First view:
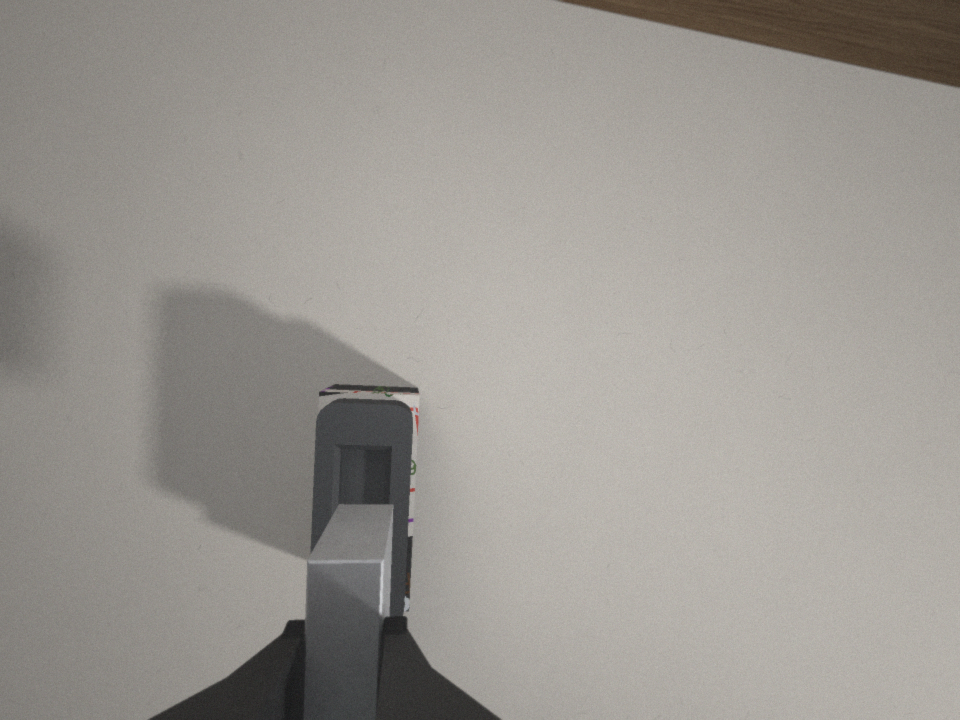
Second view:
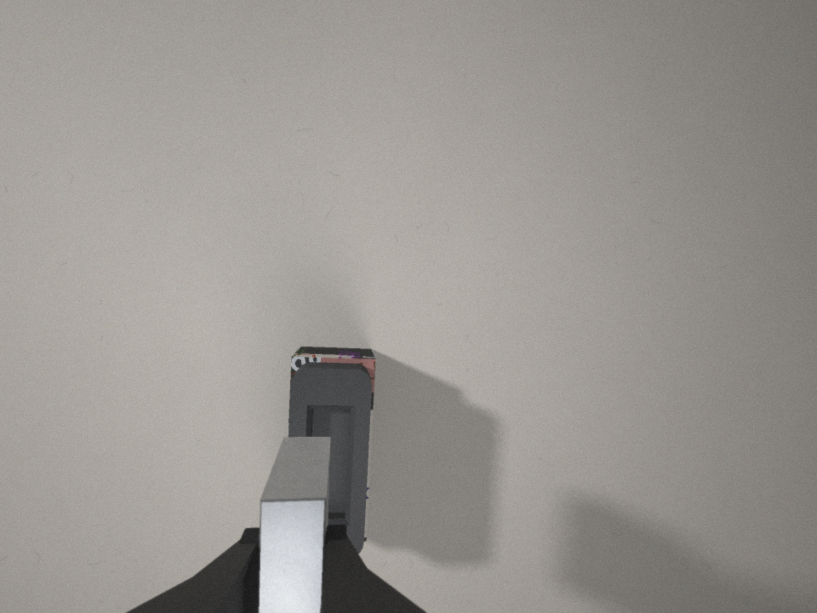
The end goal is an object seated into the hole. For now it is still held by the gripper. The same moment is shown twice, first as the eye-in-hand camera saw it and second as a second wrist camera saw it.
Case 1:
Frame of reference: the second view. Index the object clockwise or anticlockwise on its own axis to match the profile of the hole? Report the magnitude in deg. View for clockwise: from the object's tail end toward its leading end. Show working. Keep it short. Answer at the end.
Across its leading end, its midline runs from x=283, y=508 to x=327, y=506
Matched to the hole, that would run from x=283, y=507 to x=327, y=506
So it's rolled about 1° anticlockwise
So: 1 deg clockwise
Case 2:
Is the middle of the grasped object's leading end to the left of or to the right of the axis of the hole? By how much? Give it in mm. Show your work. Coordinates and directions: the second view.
Leading end at x=305, y=507, hole at x=328, y=466
Gap along the axis ≈ 43.9 mm
Pushed straight in, it lands at x=316, y=455
Its miss has a component of 14.0 px to the left
Scale that way ≈ 2.44 px/mm
Offset = 14.0 / 2.44 = 5.7 mm
So: 5.7 mm left
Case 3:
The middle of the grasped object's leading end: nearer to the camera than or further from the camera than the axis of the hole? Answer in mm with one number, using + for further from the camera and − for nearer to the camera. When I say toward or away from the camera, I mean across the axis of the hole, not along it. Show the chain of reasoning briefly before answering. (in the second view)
The second view: leading end at x=305, y=507, hole at x=328, y=466
The first view: leading end at x=363, y=588, hole at x=360, y=517
Let g be the gap along the axis, d the offset away from the second view's camera, and s the offset to the right in the second view
s ≈ -5.7 mm
In the second view it looks 12.5 mm out along the axis: 0.37 g + 0.93 d + 0.04 s = 12.5
In the first view it looks 17.3 mm out along the axis: 0.33 g - 0.94 d + 0.12 s = 17.3
Solving: g = 43.8 mm, d = -3.7 mm
So: -3.7
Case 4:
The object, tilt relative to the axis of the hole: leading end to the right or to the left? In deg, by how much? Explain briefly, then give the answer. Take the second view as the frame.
Leading end at x=305, y=507
30 mm back along its center line: x=295, y=571
If it were straight, that would be at x=293, y=567
The difference has a component of 2.6 px to the right
At about 4.21 px/mm, that's 2.6 / 4.21 = 0.6 mm
Its tail end leans asin(0.6 / 30) = 1° that way, so its leading end points to the left
So: 1 deg left
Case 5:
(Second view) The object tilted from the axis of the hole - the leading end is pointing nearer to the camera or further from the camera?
nearer
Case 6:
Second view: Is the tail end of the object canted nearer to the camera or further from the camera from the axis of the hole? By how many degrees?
2 deg further
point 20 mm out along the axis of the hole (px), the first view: x=353, y=538
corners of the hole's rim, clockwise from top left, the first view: x=339, y=450, x=386, y=451, x=379, y=582, x=334, y=583
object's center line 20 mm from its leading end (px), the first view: x=354, y=628
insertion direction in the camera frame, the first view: [-0.14, -0.04, 0.99]
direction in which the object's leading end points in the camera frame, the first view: [-0.13, -0.01, 0.99]
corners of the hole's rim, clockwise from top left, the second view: x=311, y=409, x=350, y=410, x=345, y=521, x=306, y=521
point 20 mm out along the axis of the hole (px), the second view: x=326, y=487
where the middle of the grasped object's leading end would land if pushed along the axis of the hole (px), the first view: x=374, y=529
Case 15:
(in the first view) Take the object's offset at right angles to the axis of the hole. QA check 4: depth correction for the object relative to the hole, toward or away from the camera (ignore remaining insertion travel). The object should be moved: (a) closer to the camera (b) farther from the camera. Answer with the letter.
a
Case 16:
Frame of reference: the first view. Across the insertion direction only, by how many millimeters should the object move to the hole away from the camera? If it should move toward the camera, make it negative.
-3.3 mm
